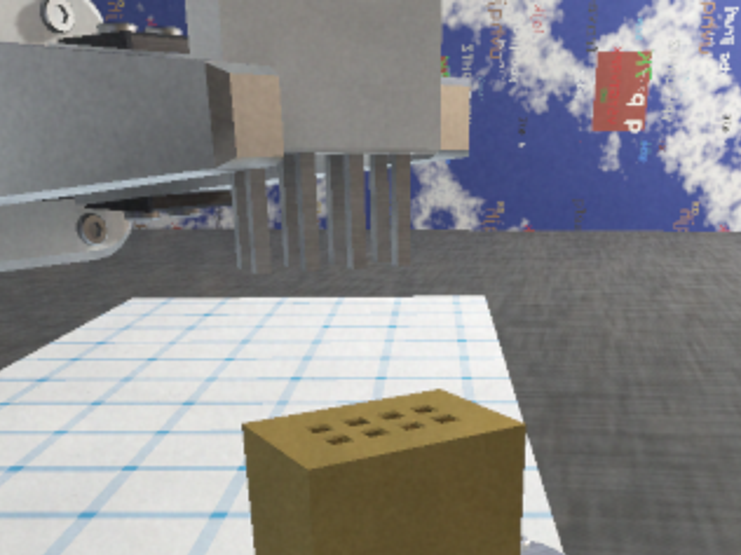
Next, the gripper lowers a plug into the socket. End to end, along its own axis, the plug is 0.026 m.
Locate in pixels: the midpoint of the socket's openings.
(383, 423)

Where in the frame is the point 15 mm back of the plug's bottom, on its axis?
(317, 106)

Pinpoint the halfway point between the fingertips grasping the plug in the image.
(368, 117)

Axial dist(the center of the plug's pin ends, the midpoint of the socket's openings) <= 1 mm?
no

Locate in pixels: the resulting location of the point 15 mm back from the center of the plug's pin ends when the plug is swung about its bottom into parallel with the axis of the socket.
(316, 106)

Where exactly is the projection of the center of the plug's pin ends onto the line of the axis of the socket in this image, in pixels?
(378, 253)

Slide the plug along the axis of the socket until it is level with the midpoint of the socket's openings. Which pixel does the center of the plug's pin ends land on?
(334, 453)

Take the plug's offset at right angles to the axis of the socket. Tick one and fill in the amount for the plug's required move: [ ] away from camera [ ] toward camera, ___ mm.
Away from camera, 10.8 mm

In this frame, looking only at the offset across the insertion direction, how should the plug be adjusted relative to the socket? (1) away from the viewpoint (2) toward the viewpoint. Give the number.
1

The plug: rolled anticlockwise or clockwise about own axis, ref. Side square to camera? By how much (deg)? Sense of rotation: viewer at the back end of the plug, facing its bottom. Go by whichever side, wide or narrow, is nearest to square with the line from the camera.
21 degrees anticlockwise

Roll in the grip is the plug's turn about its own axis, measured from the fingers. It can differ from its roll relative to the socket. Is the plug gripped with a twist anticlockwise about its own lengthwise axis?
no

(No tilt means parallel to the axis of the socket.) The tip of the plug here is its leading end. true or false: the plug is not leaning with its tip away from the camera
true

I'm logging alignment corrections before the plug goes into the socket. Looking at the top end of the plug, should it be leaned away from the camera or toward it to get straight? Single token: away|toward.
toward

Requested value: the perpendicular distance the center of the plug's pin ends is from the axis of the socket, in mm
12.3
